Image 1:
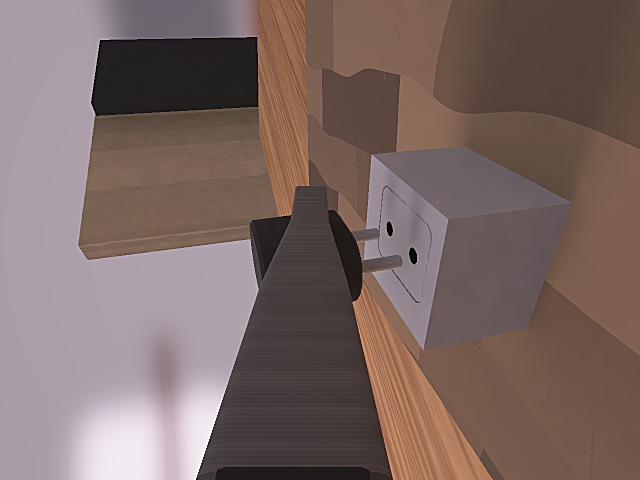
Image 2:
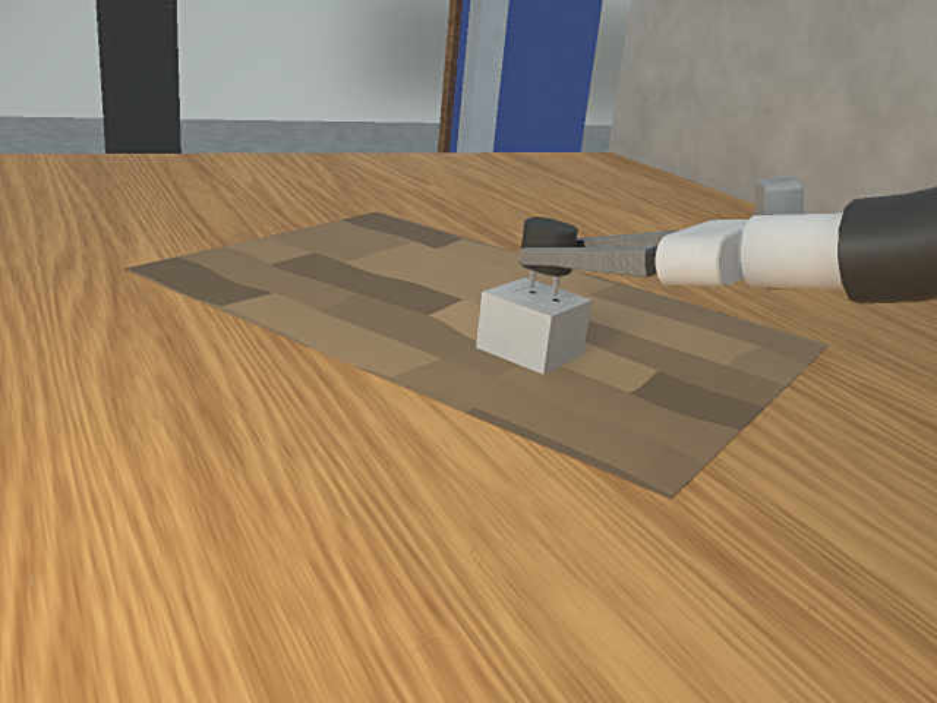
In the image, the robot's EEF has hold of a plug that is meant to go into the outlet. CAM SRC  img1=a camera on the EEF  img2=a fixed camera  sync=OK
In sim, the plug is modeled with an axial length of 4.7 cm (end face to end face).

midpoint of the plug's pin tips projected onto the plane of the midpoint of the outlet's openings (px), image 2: (541, 296)
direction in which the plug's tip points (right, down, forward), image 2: [-0.09, 0.91, 0.40]
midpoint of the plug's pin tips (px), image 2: (542, 291)
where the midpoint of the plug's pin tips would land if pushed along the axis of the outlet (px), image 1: (398, 244)
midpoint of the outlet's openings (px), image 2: (544, 296)
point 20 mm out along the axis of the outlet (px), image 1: (346, 249)
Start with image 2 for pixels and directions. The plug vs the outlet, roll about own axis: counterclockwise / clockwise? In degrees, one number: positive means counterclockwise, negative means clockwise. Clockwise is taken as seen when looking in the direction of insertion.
0
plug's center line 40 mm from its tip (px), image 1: (276, 263)
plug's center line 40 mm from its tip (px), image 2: (549, 233)
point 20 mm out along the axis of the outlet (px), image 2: (548, 268)
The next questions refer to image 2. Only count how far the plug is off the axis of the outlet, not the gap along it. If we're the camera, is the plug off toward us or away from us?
toward us
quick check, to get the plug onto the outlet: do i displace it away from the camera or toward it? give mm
away from the camera, 1 mm
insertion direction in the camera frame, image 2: [-0.10, 0.91, 0.39]
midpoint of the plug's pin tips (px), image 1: (388, 246)
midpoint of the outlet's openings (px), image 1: (400, 241)
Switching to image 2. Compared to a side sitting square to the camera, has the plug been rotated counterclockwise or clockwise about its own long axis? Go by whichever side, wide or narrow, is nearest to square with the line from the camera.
clockwise
